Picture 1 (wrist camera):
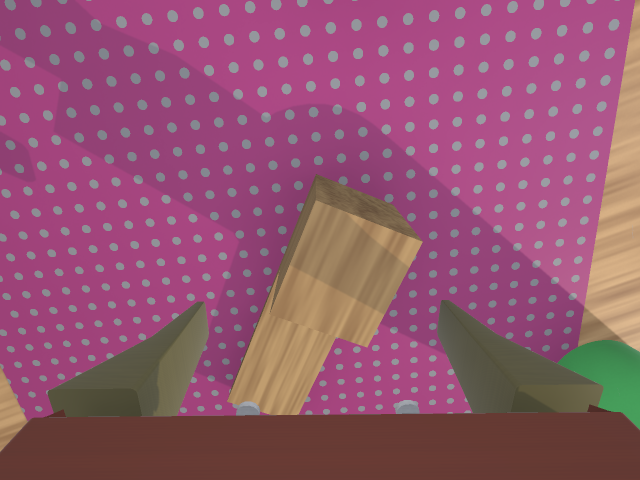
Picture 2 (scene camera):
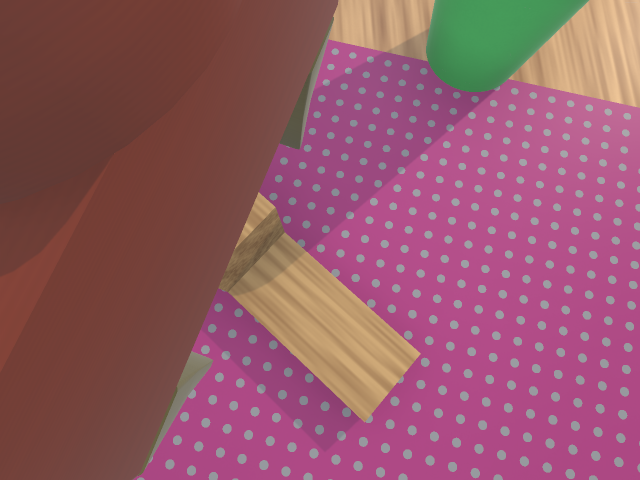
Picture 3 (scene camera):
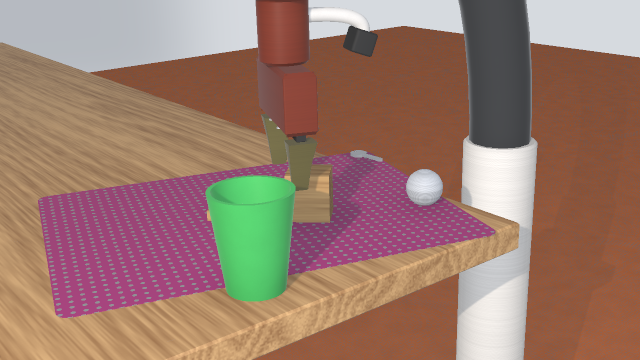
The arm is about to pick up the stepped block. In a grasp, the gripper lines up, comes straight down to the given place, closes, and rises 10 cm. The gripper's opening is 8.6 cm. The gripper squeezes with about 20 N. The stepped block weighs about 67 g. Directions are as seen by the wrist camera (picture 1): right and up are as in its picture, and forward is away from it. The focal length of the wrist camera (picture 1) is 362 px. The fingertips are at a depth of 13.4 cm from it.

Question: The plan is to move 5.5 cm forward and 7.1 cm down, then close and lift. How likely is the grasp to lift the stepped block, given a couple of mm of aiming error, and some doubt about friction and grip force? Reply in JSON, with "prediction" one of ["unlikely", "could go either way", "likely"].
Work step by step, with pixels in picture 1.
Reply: Open fingertips: [239, 431] and [404, 430]
Their height above the table: 1.5 cm
Way in: clear.
Between the pads: nothing. They close 0.5 cm short of it.
Answer: {"prediction": "unlikely"}
